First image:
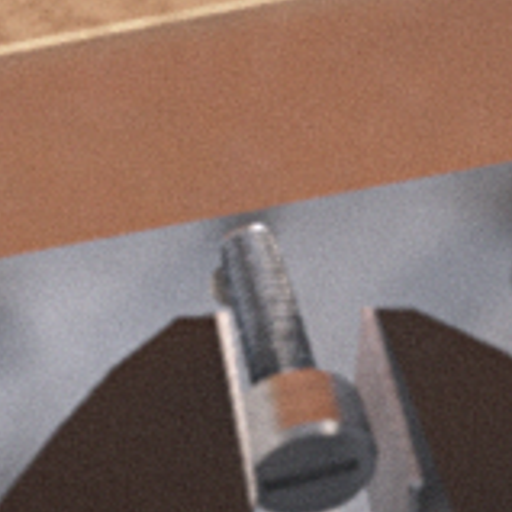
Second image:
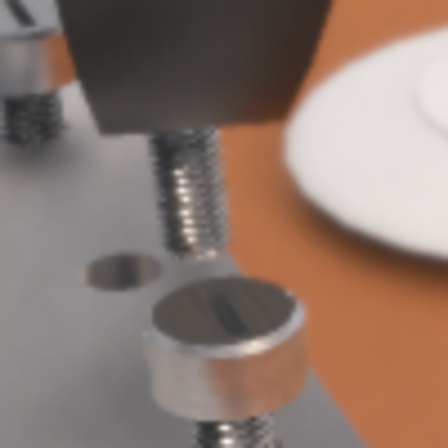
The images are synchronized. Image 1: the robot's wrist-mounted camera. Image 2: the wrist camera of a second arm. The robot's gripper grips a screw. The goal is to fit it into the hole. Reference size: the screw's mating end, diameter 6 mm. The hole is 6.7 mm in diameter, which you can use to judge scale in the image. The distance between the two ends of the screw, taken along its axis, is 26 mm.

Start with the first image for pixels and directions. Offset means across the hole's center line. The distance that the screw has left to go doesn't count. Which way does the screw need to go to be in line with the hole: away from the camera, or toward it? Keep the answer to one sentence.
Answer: It needs to go away from the camera.

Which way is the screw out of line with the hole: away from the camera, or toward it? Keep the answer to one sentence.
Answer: It is out of line toward the camera.

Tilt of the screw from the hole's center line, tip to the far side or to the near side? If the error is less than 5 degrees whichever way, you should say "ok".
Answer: ok

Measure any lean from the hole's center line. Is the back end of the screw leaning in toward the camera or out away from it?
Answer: away

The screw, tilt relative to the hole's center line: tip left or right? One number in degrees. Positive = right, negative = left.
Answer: -4
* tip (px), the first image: (248, 247)
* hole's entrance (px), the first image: (242, 283)
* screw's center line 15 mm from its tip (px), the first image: (282, 371)
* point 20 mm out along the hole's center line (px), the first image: (269, 449)
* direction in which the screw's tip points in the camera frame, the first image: [-0.16, -0.52, 0.84]
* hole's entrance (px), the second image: (122, 271)
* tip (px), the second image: (196, 243)
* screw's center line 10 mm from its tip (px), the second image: (183, 139)
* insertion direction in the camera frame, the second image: [0.01, 0.91, 0.41]
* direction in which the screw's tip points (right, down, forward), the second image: [0.03, 0.87, 0.49]
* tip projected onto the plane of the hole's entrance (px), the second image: (198, 263)
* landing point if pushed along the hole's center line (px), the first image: (246, 234)

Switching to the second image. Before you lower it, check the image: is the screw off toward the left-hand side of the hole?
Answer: No

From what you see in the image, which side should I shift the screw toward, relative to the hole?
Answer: The left
